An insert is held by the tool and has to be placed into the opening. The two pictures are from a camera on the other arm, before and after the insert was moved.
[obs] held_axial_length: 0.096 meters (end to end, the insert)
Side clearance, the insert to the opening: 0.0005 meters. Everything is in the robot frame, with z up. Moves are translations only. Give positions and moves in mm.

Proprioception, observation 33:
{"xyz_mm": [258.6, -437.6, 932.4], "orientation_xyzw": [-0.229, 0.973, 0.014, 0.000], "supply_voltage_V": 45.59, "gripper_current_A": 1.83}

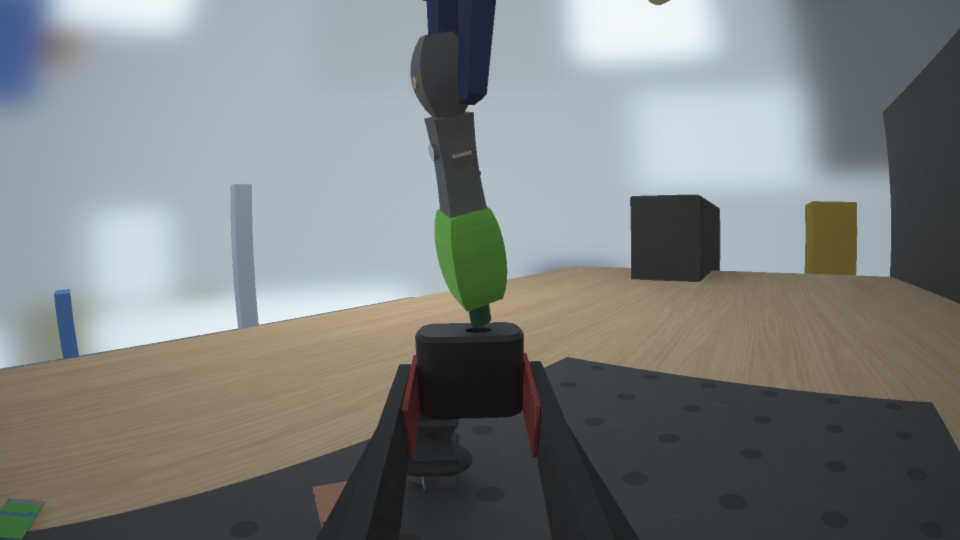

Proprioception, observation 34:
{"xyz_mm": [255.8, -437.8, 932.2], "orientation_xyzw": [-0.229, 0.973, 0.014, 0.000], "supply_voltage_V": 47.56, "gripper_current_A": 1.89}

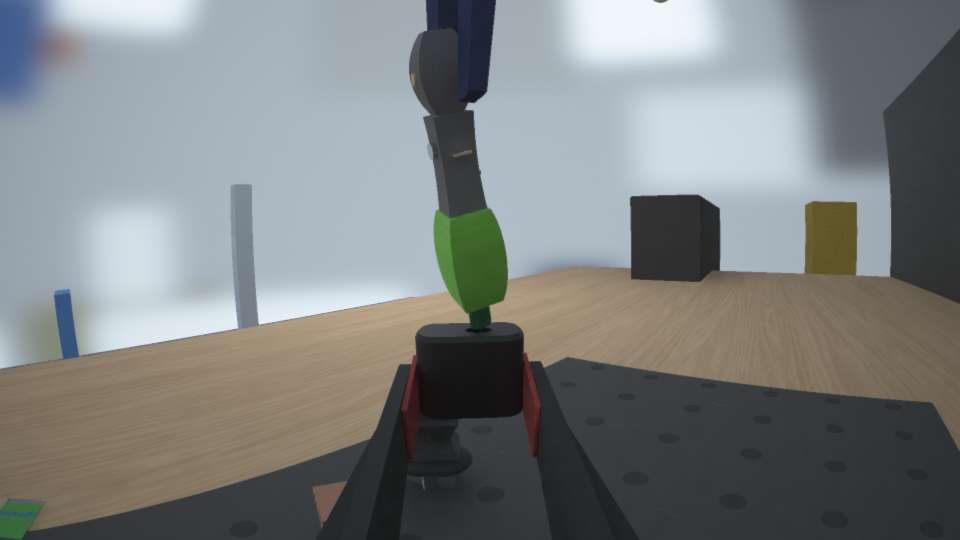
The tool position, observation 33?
[258.6, -437.6, 932.4]
